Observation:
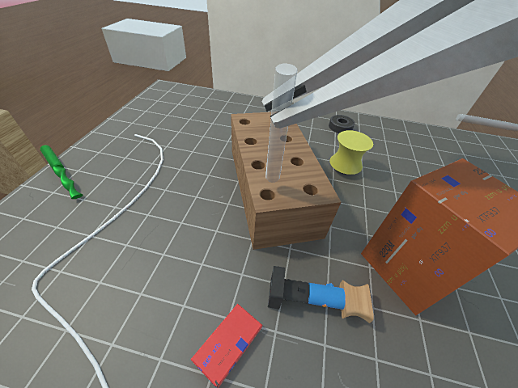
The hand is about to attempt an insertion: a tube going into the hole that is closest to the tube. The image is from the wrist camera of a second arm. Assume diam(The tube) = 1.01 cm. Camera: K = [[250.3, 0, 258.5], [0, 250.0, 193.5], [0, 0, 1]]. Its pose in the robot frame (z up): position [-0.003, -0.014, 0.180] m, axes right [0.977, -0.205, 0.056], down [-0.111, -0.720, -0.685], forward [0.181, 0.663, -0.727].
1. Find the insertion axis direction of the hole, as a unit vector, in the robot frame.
[0.00, 0.00, -1.00]

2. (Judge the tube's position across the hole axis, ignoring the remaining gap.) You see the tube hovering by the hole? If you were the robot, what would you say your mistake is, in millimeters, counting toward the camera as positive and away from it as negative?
-6.5 mm

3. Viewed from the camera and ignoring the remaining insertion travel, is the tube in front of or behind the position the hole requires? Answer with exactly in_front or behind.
behind

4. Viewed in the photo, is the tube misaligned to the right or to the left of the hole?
Right

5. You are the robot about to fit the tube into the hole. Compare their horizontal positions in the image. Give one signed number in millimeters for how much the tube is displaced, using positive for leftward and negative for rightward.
-2.1 mm

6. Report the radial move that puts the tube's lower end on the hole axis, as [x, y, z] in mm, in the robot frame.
[-4.1, -5.4, 0.0]

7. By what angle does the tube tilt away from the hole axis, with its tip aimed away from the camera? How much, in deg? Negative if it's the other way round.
8

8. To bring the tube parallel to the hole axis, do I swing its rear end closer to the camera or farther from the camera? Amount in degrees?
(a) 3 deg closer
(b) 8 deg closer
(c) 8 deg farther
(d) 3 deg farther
c

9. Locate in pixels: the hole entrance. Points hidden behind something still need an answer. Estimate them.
[267, 194]

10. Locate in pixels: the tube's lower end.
[272, 177]

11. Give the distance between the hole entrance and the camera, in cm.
18.2 cm

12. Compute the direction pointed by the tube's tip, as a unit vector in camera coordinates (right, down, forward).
[-0.04, 0.58, 0.81]

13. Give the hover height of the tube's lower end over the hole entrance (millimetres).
11.0

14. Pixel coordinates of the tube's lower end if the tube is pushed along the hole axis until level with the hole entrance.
[271, 188]

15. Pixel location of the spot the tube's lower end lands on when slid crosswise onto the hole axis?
[268, 183]
